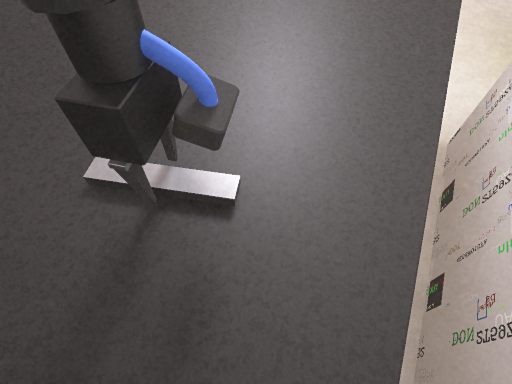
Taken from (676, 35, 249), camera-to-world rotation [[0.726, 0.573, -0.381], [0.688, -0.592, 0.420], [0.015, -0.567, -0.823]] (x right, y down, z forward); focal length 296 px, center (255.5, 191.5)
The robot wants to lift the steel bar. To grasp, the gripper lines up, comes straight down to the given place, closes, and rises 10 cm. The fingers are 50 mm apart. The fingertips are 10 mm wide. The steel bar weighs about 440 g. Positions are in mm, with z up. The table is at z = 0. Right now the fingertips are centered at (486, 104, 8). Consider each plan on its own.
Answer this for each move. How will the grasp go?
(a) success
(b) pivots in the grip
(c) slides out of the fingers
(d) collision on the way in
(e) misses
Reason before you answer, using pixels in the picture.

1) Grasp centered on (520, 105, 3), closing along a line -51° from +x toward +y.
Open fingertips: (180, 222) and (191, 179)
Their height above the table: 3 mm
Way in: a finger hits the steel bar at (185, 173).
Answer: d

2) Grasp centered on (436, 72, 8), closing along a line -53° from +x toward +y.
Open fingertips: (98, 189) and (117, 151)
Their height above the table: 8 mm
Way in: clear.
The fingers overlap it by 5 mm from their tips.
Width at the pads: 28 mm
Once gripped, the pads press on it head-on.
Weight: about 440 g
Center of mass: (163, 180), 59 mm horizontally from the middle of where it's gripped
That's more twist than the pads can resist.
Answer: b

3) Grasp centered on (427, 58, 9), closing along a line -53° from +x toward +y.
Open fingertips: (80, 192) and (100, 154)
Their height above the table: 9 mm
Way in: clear.
The fingers overlap it by 4 mm from their tips.
Width at the pads: 28 mm
Once gripped, the pads press on it head-on.
Weight: about 440 g
Center of mass: (163, 180), 74 mm horizontally from the middle of where it's gripped
That's more twist than the pads can resist.
Answer: b

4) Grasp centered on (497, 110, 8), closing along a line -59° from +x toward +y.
Open fingertips: (165, 202) and (183, 163)
Their height above the table: 8 mm
Way in: clear.
The fingers overlap it by 5 mm from their tips.
Width at the pads: 28 mm
Once gripped, the pads press on it head-on.
Weight: about 440 g
Center of mass: (163, 180), 12 mm horizontally from the middle of where it's gripped
The pads can hold that.
Answer: a

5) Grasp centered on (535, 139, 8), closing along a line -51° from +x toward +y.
Open fingertips: (217, 207) and (224, 167)
Their height above the table: 8 mm
Way in: clear.
The fingers overlap it by 5 mm from their tips.
Width at the pads: 28 mm
Once gripped, the pads press on it head-on.
Weight: about 440 g
Center of mass: (163, 180), 60 mm horizontally from the middle of where it's gripped
That's more twist than the pads can resist.
Answer: b

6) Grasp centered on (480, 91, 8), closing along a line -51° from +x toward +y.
Open fingertips: (141, 204) and (155, 163)
Their height above the table: 8 mm
Way in: clear.
The fingers overlap it by 5 mm from their tips.
Width at the pads: 27 mm
Once gripped, the pads press on it head-on.
Weight: about 440 g
Center of mass: (163, 180), 14 mm horizontally from the middle of where it's gripped
The pads can hold that.
Answer: a
